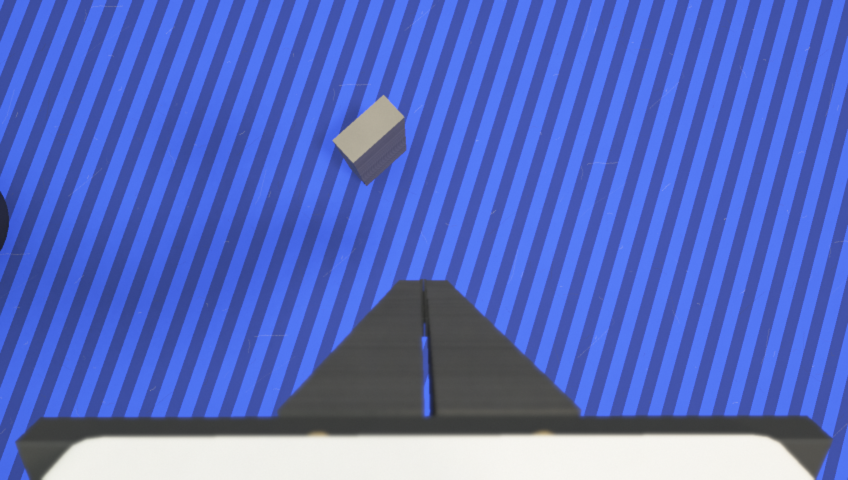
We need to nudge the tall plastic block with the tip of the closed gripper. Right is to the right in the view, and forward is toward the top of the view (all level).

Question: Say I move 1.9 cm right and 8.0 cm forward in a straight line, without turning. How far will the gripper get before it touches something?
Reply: All the way
